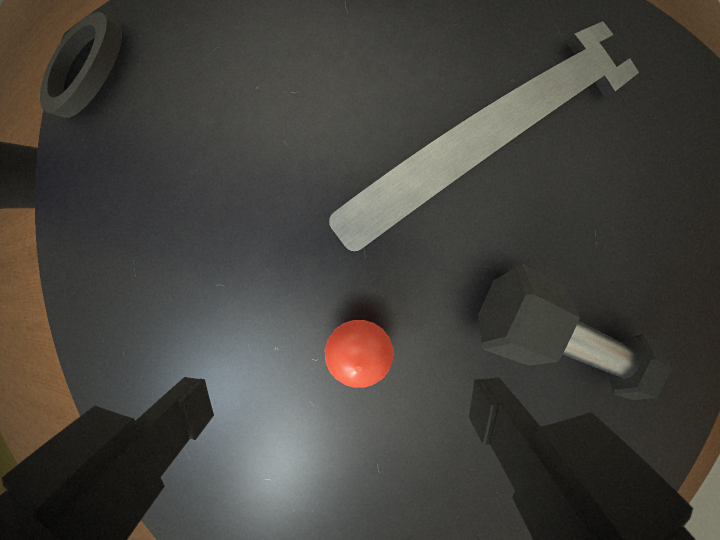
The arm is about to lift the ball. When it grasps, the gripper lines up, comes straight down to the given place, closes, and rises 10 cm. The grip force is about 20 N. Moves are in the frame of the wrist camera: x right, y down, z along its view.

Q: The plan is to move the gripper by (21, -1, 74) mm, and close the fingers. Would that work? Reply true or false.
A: true

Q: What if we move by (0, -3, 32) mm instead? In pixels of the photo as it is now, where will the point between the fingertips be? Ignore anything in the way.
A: (341, 364)

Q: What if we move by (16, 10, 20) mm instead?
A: (381, 406)

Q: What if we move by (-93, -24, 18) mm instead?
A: (128, 310)

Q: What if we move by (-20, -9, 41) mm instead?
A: (296, 345)
